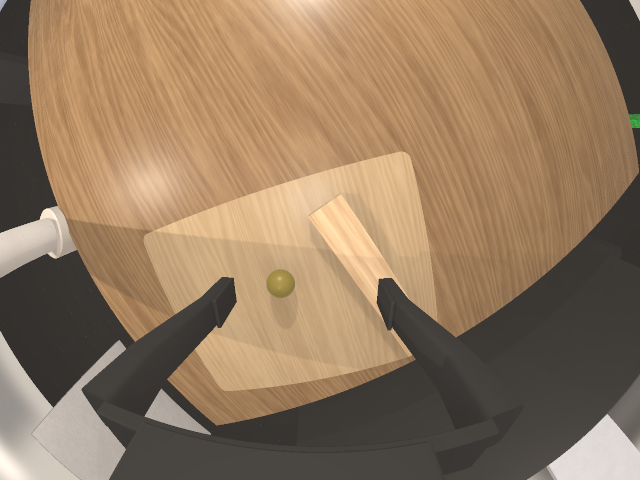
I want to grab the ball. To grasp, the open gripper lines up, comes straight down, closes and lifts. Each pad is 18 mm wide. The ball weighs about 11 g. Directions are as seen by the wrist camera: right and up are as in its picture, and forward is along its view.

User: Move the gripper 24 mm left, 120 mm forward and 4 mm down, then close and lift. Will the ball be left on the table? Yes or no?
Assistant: No

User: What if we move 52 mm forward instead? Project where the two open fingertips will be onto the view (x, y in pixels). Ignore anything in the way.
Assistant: [254, 278] and [363, 279]

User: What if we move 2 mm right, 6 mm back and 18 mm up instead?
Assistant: [234, 264] and [383, 264]
